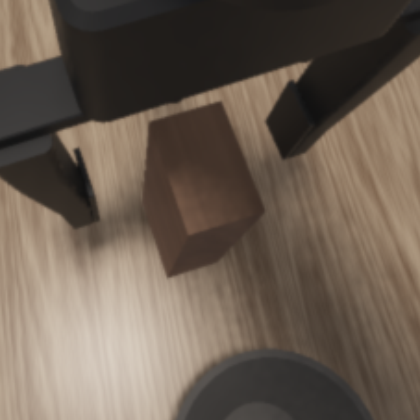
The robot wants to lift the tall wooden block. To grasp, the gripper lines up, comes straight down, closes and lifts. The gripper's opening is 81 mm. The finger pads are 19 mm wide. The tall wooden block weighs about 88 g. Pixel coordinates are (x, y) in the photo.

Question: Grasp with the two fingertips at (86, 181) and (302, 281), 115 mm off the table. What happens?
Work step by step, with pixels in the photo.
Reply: Way in: clear.
The fingers overlap it by 3 mm from their tips.
They meet a corner or a slope.
That's too steep for friction to hold.
Answer: It slips out as the fingers close.
